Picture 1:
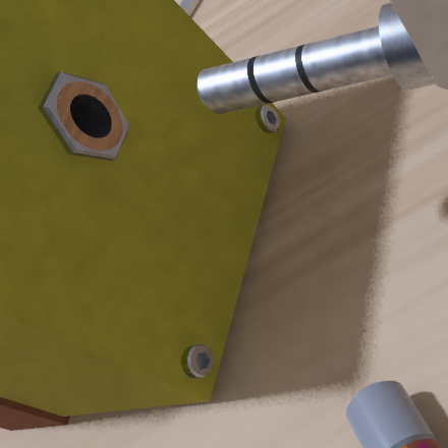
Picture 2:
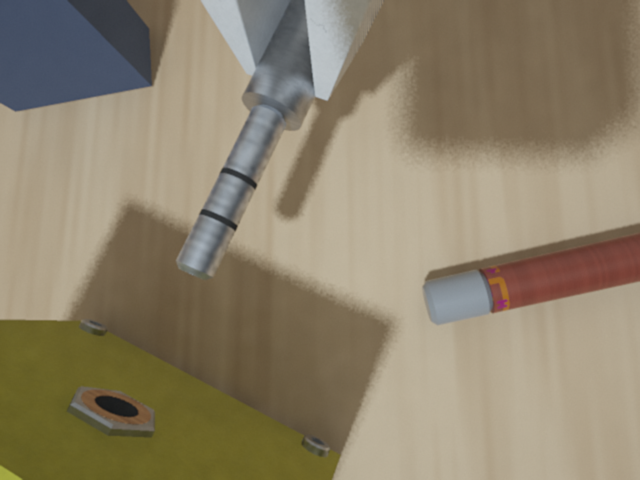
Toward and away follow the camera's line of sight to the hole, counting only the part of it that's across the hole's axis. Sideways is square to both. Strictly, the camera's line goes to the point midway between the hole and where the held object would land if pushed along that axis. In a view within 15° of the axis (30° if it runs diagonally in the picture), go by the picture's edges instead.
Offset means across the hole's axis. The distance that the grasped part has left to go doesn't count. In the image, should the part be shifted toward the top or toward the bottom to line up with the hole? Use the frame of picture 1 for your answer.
Toward the top
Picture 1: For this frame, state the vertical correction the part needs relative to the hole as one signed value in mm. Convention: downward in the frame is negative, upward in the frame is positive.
+1.6 mm
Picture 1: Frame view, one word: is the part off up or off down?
down
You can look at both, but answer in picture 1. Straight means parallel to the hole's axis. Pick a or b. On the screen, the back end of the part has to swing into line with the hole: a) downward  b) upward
b
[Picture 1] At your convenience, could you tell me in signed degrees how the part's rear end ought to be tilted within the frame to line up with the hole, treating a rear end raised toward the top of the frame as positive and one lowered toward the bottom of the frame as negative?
+2.6°
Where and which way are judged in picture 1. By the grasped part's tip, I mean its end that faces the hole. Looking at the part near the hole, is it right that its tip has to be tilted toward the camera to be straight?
No
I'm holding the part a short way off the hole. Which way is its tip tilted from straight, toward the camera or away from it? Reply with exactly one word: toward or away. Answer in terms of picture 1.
toward
